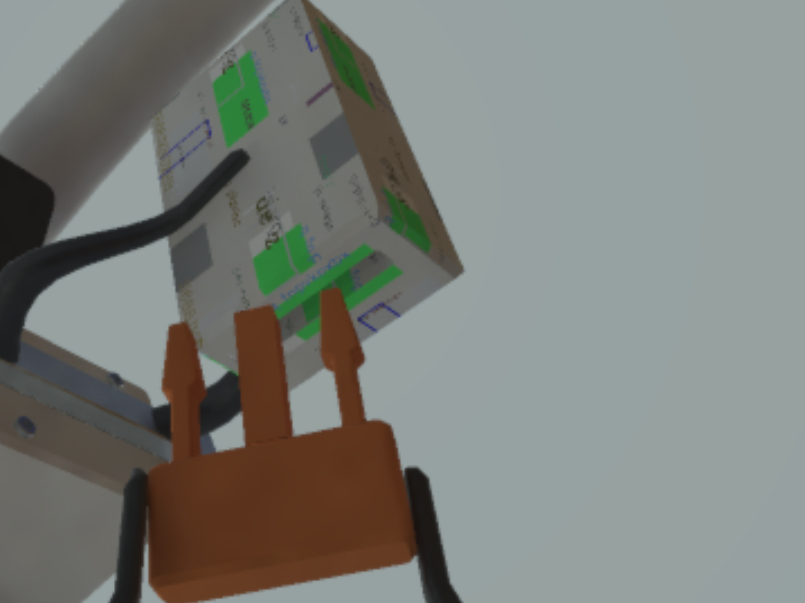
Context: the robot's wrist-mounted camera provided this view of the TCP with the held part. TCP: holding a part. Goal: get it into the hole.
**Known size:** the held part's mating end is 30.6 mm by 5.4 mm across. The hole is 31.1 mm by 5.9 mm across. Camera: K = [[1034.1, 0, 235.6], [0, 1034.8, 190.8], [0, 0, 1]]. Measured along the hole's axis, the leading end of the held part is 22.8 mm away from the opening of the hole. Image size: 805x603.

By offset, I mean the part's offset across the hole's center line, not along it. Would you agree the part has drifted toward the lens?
Yes
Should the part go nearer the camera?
No
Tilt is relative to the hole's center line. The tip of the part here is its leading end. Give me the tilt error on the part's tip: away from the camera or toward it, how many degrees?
Toward the camera, 2°
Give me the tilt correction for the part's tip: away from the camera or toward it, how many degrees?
Away from the camera, 2°
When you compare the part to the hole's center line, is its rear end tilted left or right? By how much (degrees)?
5° left
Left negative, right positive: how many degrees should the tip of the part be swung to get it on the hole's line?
-5°
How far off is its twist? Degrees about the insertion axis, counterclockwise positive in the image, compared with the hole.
-27
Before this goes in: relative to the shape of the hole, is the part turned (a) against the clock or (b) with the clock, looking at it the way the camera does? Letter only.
b
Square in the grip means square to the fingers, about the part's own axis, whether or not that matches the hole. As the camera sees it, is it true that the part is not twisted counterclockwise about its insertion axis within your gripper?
No
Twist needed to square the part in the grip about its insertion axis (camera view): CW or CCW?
CW
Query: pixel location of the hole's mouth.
(322, 301)
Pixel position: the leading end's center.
(256, 316)
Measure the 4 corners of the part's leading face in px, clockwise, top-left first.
(167, 325), (339, 286), (346, 307), (178, 345)
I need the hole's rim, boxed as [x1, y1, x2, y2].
[252, 248, 395, 349]
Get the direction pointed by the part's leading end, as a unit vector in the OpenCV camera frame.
[-0.07, -0.70, 0.71]
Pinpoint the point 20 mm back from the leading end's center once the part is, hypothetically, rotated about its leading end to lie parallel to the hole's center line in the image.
(280, 422)
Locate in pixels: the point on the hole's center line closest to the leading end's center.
(351, 398)
